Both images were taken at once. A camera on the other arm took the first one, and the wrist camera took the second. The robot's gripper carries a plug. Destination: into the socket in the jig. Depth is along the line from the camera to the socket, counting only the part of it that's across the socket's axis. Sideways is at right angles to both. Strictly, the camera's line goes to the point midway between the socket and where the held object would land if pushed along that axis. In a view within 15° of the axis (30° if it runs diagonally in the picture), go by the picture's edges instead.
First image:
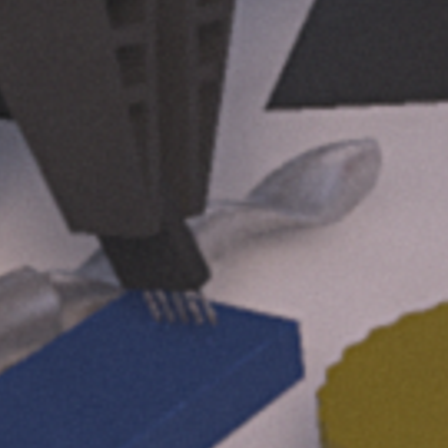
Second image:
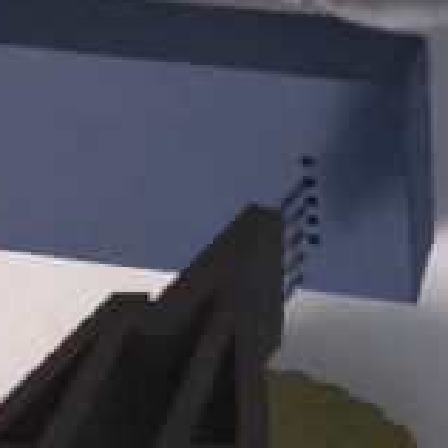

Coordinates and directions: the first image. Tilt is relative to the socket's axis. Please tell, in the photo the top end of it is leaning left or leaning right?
left

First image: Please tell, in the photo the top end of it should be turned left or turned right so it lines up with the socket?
right

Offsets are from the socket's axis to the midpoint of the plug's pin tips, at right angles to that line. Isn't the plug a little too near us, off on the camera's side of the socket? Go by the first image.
Yes

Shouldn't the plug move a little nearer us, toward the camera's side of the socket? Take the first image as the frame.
No

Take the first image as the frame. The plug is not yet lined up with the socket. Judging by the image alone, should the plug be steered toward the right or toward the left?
Toward the left

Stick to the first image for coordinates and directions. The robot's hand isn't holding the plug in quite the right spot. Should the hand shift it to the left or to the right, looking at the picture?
It should shift it to the left.

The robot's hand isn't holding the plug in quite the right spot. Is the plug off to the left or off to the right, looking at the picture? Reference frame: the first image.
It's off to the right.
